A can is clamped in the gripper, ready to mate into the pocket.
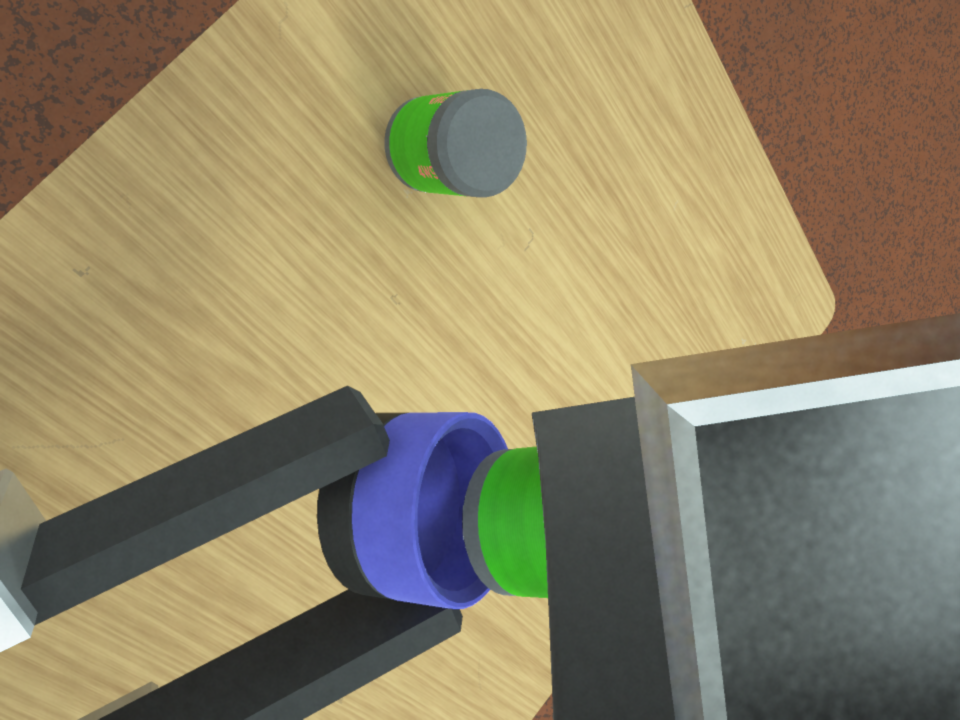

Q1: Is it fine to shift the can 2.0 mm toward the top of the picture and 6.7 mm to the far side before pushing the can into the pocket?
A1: No. That move goes the wrong way. Tilt the can's back end 4.5° toward the bottom of the picture and 8.9° to the far side, pivoting on its leading end. Move the can 2.0 mm toward the top of the picture and 6.7 mm to the near side. Then guide it straight in.
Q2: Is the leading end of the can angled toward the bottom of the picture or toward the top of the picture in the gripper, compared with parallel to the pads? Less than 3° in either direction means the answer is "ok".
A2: Down
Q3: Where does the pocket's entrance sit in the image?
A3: (471, 508)
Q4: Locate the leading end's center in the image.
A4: (502, 521)
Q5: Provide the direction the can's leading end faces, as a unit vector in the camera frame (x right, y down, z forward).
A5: [-0.77, 0.15, 0.62]
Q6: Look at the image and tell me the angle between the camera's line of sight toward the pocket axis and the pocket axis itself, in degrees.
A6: 58.0°
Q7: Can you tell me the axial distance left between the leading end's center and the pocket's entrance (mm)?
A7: 3.5 mm
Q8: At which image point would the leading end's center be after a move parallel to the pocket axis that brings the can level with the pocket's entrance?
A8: (487, 520)
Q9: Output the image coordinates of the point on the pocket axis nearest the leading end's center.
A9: (486, 509)
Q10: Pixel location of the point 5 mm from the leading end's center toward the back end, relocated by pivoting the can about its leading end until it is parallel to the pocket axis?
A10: (523, 523)
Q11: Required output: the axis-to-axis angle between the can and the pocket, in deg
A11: 10.0°
